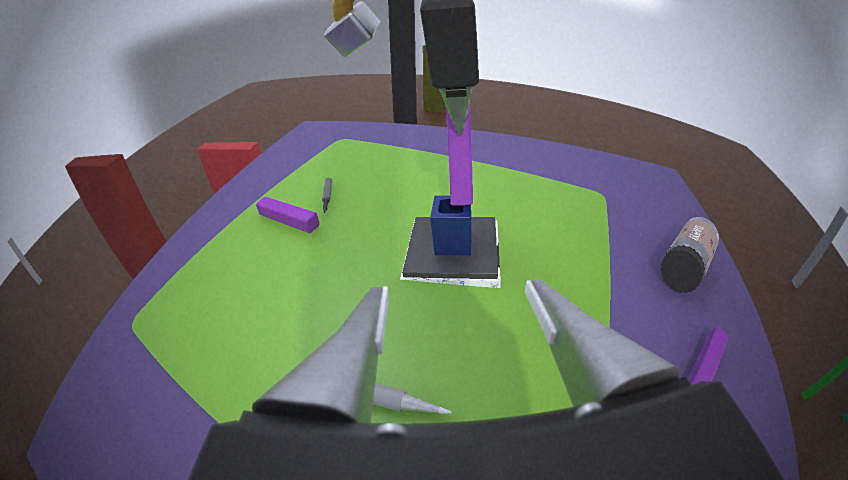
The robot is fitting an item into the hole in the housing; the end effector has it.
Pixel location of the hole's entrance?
[451, 205]
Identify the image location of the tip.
[461, 202]
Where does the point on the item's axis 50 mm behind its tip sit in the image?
[459, 146]
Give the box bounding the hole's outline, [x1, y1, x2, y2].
[437, 198, 464, 213]
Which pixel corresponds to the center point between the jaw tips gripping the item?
[459, 120]
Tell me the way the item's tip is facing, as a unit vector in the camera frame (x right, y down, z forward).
[0.06, 0.93, 0.37]
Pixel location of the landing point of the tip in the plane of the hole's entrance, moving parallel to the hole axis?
[462, 205]
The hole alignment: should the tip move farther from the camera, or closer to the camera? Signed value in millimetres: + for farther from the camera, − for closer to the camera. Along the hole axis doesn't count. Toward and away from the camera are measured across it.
1
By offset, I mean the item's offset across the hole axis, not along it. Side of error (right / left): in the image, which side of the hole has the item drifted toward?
Right
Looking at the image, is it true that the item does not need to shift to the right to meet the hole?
Yes
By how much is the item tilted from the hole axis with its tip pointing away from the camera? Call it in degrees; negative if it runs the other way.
-20
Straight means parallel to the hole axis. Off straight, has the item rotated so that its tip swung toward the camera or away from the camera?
Toward the camera
